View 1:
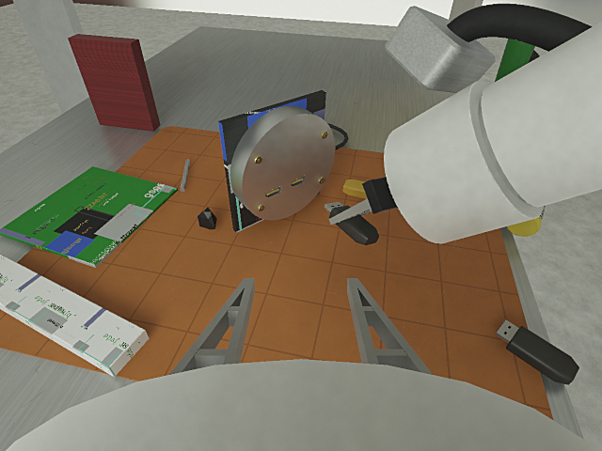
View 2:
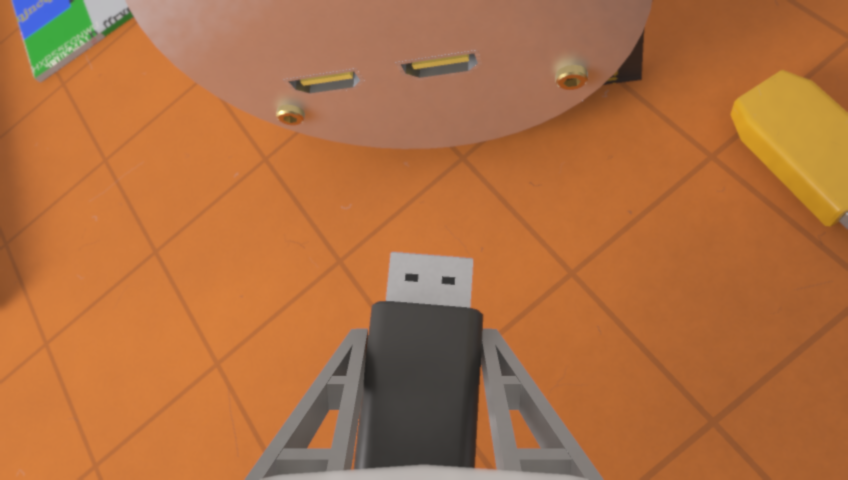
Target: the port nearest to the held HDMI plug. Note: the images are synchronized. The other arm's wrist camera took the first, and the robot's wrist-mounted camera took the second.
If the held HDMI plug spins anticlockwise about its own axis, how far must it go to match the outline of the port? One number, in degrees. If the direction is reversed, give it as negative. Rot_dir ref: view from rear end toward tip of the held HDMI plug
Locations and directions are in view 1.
16.6

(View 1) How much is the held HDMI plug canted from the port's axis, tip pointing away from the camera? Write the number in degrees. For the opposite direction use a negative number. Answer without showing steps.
1.2

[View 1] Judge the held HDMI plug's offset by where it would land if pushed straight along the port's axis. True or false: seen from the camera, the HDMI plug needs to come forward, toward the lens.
False

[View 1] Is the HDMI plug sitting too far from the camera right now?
No
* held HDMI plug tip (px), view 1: x=331, y=205
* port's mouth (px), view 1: x=298, y=181
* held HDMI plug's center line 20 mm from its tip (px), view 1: x=348, y=220
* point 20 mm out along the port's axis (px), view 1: x=314, y=193
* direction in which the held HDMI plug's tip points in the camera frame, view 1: [-0.58, -0.57, 0.59]
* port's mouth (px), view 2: x=440, y=66
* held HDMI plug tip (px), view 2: x=431, y=258
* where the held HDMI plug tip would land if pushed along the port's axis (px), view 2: x=438, y=63
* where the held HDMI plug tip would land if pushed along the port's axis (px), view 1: x=298, y=180

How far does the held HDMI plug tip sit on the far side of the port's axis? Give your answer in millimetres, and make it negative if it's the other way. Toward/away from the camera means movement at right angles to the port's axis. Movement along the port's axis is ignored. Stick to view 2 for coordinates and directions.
-0.9

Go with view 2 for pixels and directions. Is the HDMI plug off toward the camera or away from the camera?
toward the camera

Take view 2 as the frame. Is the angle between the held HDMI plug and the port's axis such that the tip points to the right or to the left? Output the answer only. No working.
right

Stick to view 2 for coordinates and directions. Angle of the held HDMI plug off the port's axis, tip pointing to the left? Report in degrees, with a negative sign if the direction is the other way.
-2.7
